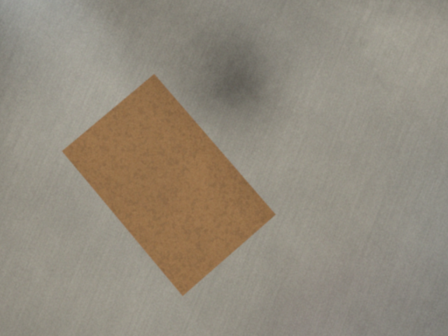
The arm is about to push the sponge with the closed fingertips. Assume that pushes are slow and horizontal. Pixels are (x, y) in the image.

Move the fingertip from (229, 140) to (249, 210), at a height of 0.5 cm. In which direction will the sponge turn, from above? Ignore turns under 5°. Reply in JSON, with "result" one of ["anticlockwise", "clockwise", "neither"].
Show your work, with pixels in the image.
In the image, it goes mostly down.
The center of mass is at (169, 182).
The push's line passes right of the center of mass.
Pushing down, right of the center of mass, turns it clockwise.
Answer: {"result": "clockwise"}
